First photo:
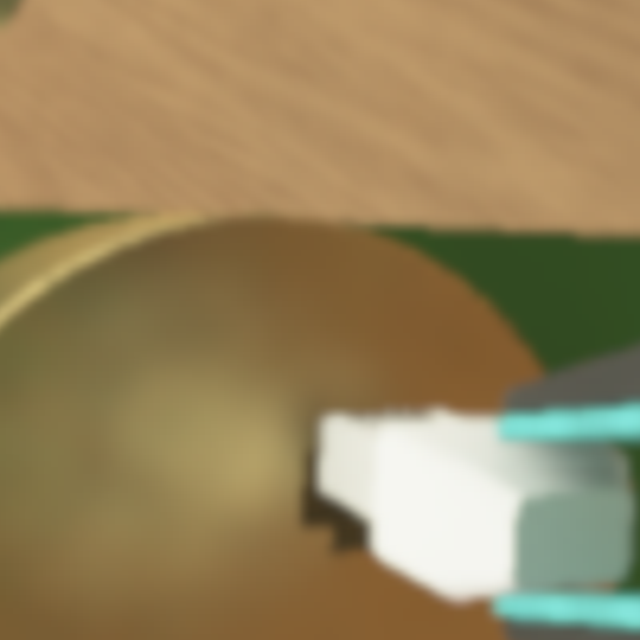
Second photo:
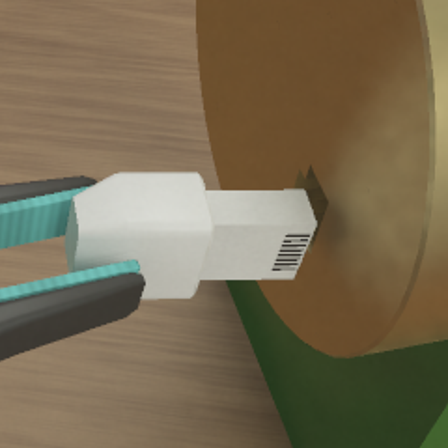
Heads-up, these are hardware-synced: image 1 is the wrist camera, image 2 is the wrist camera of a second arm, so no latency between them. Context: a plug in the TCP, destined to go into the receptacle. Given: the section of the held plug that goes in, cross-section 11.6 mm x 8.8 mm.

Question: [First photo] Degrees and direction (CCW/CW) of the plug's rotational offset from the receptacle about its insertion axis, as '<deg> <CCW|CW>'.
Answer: 4 CCW
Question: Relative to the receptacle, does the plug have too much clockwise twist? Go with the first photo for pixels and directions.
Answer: No.
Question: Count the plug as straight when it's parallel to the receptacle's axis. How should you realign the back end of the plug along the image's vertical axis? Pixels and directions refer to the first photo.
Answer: Tilt it up
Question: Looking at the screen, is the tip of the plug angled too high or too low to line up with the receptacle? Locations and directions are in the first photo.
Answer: Too high
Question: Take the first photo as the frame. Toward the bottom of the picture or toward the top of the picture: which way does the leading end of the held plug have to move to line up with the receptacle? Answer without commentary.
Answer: down
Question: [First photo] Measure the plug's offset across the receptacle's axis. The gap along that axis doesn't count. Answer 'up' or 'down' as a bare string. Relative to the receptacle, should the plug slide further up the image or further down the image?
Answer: down
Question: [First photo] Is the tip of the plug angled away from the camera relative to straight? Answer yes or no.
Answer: yes
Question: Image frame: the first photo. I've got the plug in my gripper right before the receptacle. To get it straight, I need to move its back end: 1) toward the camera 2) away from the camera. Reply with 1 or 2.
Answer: 2
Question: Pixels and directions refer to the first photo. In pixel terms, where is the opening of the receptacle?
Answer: [359, 489]
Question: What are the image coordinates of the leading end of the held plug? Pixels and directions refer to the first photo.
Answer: [379, 449]
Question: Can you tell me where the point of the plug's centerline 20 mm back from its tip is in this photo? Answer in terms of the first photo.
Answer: [488, 500]
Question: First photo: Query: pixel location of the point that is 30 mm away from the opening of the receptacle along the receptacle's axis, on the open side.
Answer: [560, 525]
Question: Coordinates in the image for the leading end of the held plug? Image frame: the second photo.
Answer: [300, 235]
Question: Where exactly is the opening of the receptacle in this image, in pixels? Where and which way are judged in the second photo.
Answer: [310, 210]
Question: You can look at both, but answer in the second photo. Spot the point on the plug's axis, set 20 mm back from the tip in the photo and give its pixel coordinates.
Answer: [162, 236]
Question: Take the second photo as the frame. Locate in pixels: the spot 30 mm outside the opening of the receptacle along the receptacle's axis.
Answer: [108, 246]
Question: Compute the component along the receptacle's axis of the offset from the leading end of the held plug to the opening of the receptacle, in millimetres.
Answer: 3
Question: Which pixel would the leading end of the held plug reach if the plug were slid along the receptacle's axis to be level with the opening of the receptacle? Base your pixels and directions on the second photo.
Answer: [319, 231]
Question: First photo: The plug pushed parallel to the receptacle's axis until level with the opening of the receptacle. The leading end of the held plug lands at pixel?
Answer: [362, 447]
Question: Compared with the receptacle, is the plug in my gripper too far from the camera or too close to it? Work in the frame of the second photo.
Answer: It's too close to the camera.
